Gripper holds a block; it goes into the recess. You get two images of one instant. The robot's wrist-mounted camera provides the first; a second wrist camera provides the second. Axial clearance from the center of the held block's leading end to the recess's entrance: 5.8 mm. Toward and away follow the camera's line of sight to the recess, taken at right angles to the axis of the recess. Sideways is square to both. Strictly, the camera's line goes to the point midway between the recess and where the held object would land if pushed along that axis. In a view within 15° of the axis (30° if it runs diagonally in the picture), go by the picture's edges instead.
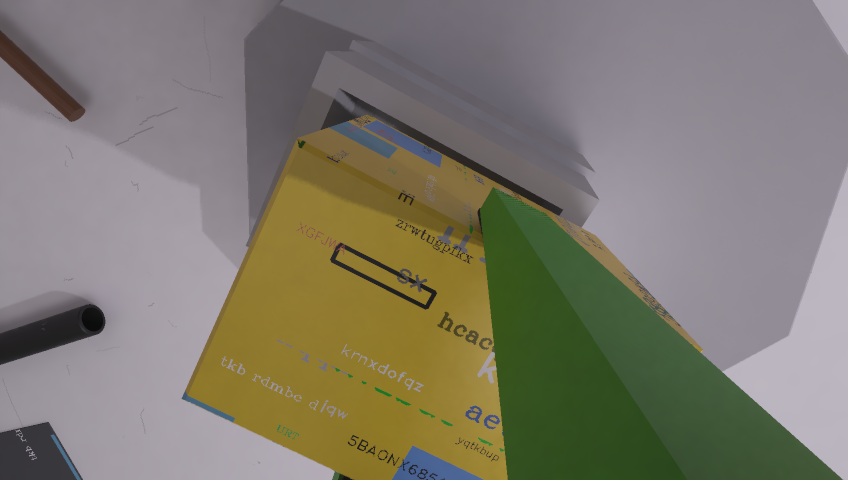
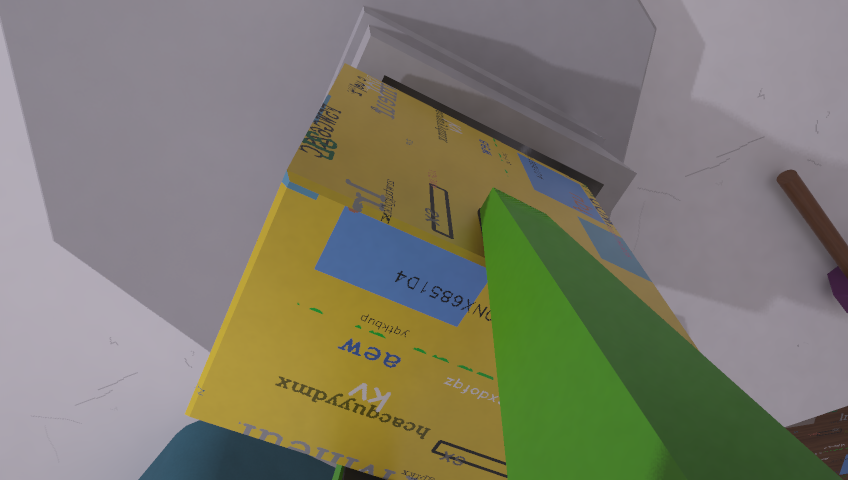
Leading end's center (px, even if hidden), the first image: (441, 252)
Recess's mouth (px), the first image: (411, 224)
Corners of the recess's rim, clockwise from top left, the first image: (338, 87), (563, 209), (475, 345), (273, 237)
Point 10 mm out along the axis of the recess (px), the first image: (403, 238)
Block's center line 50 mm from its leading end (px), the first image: (431, 366)
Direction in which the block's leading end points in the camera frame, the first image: [0.05, -0.27, 0.96]
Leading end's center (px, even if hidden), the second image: (427, 205)
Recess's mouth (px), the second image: (458, 210)
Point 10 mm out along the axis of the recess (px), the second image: (466, 229)
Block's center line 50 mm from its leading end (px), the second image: (435, 372)
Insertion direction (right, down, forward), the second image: [-0.11, -0.44, 0.89]
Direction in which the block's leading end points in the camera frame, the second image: [-0.01, -0.49, 0.87]
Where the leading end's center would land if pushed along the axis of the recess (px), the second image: (424, 194)
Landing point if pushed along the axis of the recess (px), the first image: (444, 243)
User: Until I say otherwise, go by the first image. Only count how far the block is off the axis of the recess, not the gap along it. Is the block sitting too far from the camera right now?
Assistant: Yes
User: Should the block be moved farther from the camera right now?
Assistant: No
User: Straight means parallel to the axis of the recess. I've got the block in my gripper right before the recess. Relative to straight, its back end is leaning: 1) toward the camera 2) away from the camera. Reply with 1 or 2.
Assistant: 1
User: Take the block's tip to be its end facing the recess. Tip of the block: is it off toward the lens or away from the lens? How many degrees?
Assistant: Away from the lens, 5°
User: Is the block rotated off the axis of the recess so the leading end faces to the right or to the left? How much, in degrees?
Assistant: Left, 4 deg
